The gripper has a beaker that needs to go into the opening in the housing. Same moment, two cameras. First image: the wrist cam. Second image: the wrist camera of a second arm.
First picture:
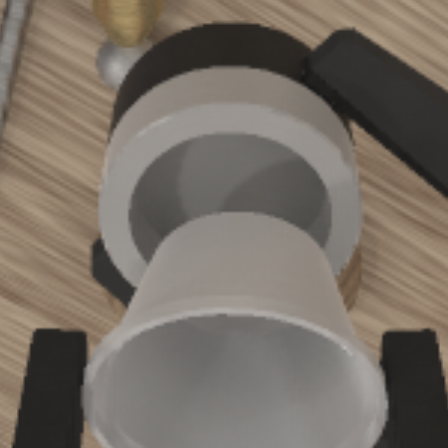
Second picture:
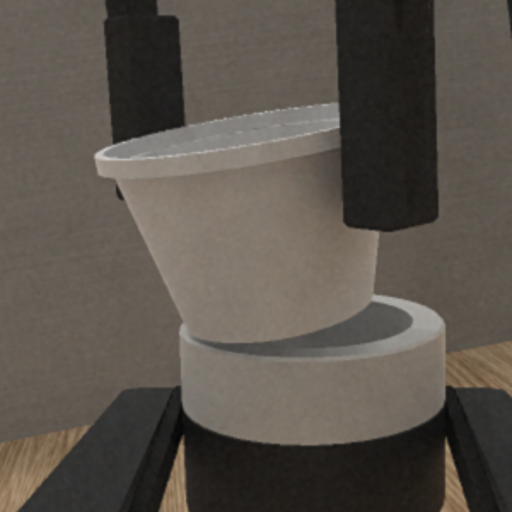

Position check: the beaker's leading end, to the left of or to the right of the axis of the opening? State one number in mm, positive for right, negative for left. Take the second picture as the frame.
-4
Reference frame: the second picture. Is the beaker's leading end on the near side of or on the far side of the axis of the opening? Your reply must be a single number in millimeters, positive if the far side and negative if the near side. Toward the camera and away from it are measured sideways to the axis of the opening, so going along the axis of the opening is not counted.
-6
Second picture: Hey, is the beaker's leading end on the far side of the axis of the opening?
No
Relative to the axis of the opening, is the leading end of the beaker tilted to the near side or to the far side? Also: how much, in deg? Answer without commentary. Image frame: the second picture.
Far side, 5°
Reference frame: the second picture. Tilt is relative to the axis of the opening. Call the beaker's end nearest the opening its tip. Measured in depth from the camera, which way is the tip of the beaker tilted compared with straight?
Away from the camera
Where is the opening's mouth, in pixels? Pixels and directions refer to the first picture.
(230, 219)
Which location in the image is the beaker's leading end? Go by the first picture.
(240, 276)
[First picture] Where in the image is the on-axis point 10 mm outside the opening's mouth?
(230, 264)
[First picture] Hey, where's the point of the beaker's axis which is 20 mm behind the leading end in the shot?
(235, 392)
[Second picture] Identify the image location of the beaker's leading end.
(279, 306)
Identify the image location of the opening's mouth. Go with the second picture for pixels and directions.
(312, 319)
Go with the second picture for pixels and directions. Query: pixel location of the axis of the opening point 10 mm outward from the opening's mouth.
(310, 245)
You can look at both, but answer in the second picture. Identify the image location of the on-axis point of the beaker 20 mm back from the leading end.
(252, 150)
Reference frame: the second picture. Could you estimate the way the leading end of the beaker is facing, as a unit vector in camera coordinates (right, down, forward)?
[0.16, 0.97, 0.20]
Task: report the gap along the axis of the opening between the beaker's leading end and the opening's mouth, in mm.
3 mm
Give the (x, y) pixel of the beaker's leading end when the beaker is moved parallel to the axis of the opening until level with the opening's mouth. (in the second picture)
(280, 332)
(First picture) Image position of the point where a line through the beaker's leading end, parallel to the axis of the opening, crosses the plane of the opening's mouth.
(240, 262)
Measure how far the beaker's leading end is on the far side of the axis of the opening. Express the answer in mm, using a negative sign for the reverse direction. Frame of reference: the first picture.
7
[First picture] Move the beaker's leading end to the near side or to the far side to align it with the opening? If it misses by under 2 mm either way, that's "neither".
Near side
